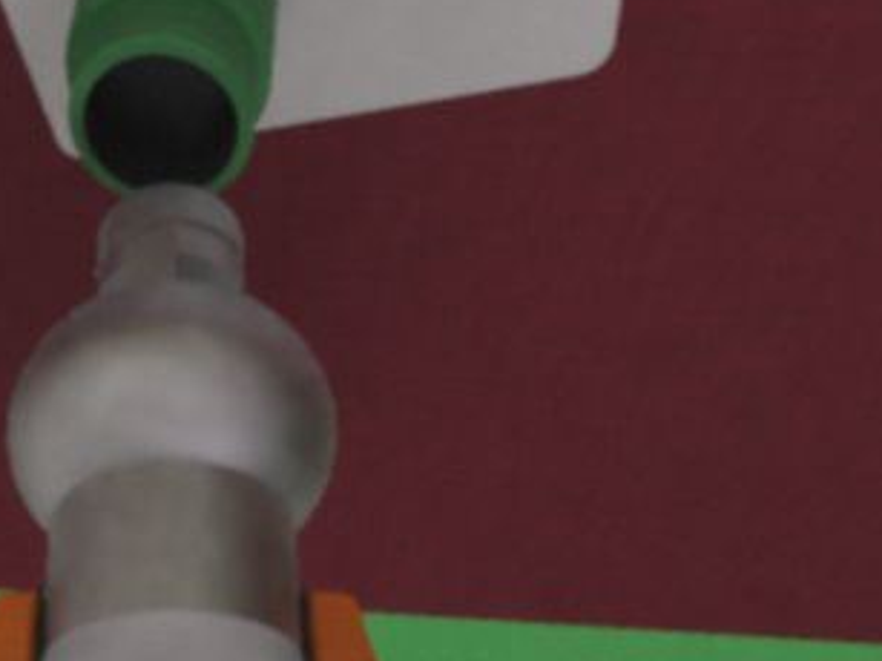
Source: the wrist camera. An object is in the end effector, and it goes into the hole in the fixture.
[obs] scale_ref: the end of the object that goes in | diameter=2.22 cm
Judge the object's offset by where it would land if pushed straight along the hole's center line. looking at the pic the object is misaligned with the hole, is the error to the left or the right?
to the right
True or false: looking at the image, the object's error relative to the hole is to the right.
True
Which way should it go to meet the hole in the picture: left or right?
Left
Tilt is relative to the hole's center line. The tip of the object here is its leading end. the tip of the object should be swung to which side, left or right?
right
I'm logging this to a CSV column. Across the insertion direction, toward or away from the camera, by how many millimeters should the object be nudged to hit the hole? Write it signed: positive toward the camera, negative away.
9.1
